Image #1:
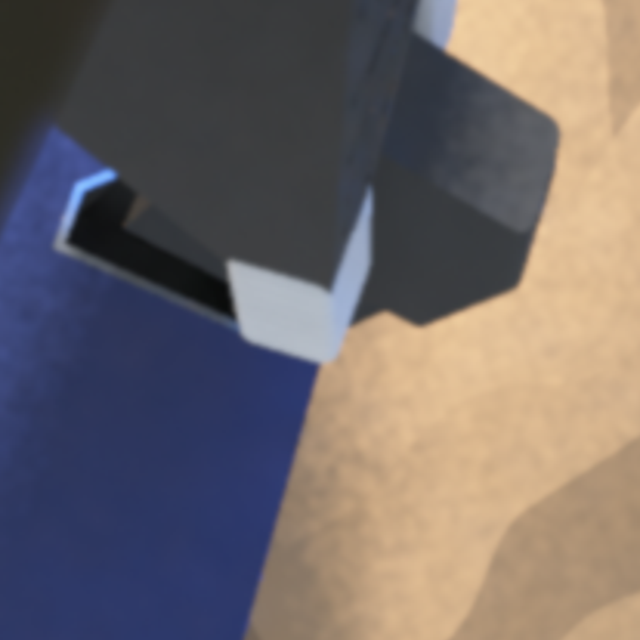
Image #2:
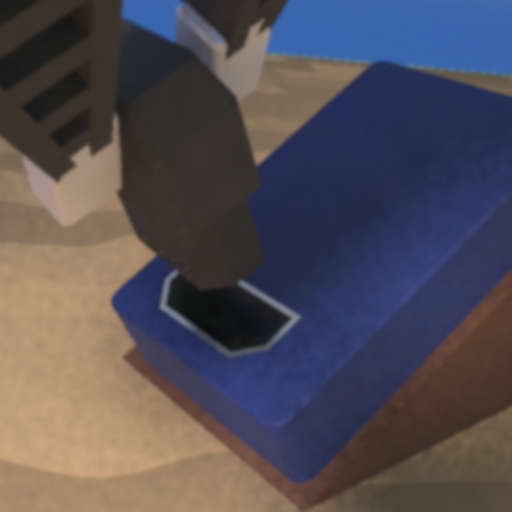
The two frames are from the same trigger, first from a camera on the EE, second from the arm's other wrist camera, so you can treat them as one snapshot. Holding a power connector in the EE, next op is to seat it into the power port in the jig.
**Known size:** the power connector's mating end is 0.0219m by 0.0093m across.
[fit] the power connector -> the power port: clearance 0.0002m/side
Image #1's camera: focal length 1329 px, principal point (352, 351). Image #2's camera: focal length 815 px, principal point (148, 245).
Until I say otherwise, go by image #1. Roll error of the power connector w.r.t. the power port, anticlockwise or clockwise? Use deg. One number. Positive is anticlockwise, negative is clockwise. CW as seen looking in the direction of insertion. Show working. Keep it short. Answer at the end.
Across its tip, its midline runs from (142, 184) to (347, 292)
Matched to the power port, that would run from (139, 190) to (349, 286)
So it's rolled about 4° clockwise
=> -4

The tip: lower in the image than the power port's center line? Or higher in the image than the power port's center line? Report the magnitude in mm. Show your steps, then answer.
Tip at (247, 240), power port at (182, 247)
Gap along the axis ≈ 11.2 mm
Pushed straight in, it lands at (198, 269)
Its miss has a component of 19.6 px toward the bottom of the picture
Scale that way ≈ 9.68 px/mm
Offset = 19.6 / 9.68 = 2.0 mm
=> Lower, 2.0 mm

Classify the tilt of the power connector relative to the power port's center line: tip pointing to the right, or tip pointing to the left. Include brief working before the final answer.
Tip at (247, 240)
30 mm back along its center line: (405, 132)
If it were straight, that would be at (425, 132)
The difference has a component of 20.4 px to the left
At about 11.86 px/mm, that's 20.4 / 11.86 = 1.7 mm
Its back end leans asin(1.7 / 30) = 3° that way, so its tip points to the right
=> Right
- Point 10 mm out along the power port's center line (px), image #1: (224, 219)
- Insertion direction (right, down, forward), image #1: [-0.50, 0.19, 0.84]
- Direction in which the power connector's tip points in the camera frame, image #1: [-0.45, 0.19, 0.87]
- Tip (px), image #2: (192, 245)
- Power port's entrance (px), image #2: (219, 306)
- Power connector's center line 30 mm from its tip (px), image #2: (126, 80)
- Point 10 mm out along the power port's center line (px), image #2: (198, 263)
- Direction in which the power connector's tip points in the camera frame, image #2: [0.30, 0.66, 0.69]
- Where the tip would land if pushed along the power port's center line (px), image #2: (215, 294)
